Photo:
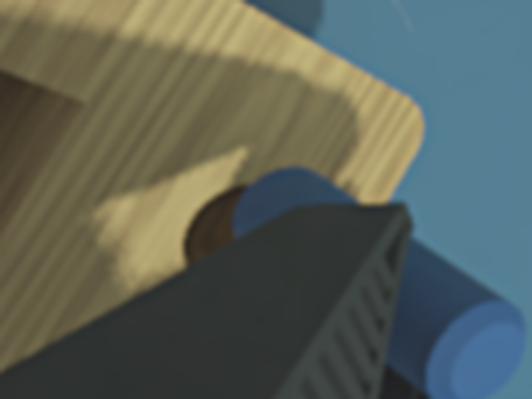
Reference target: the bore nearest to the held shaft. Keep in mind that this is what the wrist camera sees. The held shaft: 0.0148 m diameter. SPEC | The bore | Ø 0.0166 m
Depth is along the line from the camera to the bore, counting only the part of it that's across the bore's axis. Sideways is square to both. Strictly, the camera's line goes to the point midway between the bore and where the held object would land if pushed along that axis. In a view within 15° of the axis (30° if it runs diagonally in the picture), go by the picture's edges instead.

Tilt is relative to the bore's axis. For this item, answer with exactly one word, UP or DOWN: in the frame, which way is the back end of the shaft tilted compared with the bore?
DOWN
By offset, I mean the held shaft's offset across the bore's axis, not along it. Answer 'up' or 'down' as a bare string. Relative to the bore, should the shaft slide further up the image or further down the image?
down
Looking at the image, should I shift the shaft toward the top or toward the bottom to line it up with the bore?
Shift it toward the bottom of the image.
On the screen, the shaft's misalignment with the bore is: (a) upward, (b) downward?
(a) upward
